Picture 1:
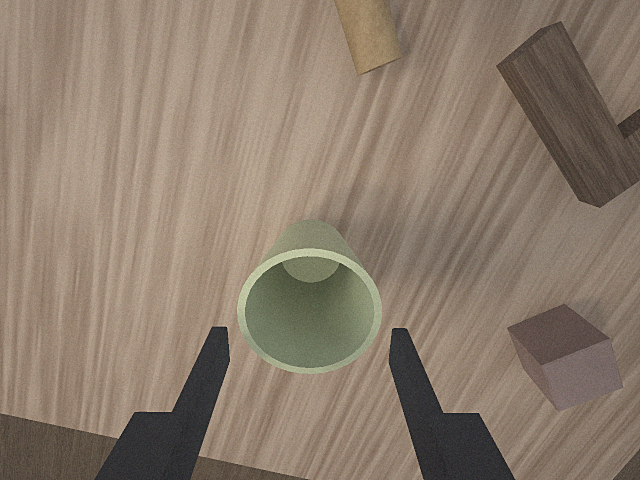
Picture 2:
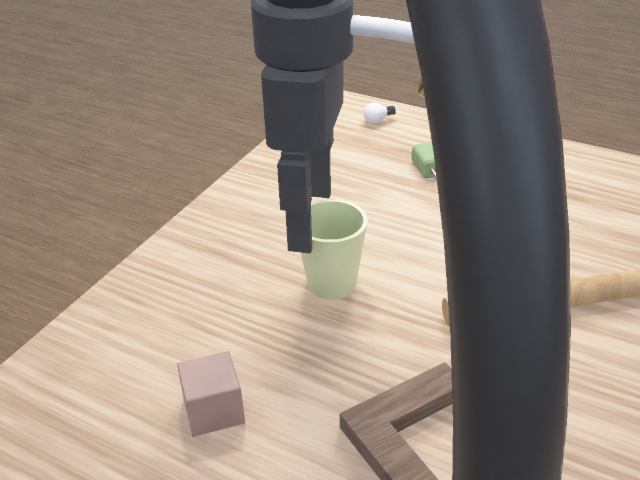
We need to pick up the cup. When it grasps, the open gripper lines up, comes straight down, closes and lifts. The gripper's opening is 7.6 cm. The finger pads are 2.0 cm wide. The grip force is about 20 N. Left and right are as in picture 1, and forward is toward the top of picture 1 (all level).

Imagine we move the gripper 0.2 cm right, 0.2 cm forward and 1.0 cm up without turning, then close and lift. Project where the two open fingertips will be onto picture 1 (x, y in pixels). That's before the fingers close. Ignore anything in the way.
(228, 352) and (397, 353)

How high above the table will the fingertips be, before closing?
7.8 cm

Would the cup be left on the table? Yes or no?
Yes
